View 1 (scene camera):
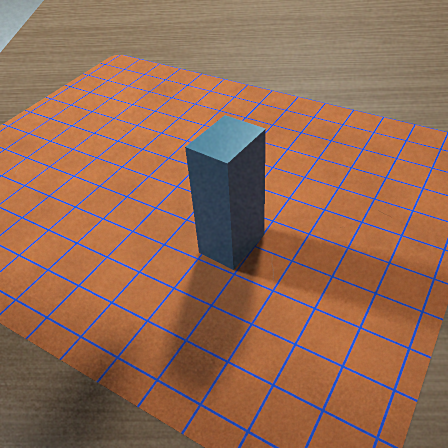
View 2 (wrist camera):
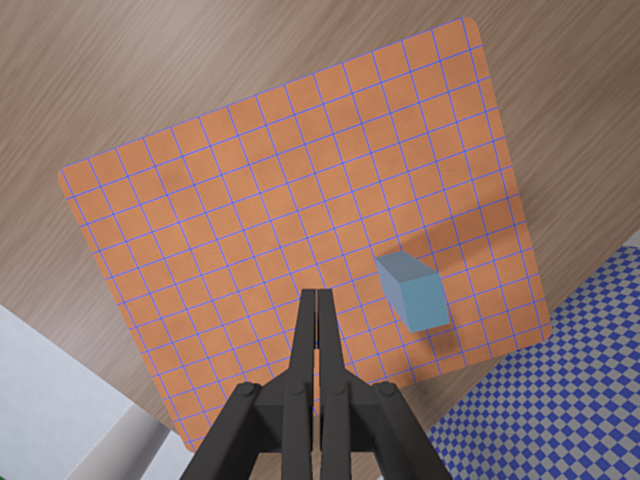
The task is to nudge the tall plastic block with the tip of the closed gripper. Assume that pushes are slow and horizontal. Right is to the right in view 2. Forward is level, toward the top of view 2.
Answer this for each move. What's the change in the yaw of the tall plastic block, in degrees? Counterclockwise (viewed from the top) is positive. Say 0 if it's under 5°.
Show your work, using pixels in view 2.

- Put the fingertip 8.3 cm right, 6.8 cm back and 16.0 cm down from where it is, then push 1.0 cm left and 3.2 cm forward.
Center of mass: (406, 285)
Path: (392, 311) to (384, 282)
Looking along the push, its line passes 1.4 cm left of the center of mass.
Pushing on the left turns it clockwise.
Answer: -31
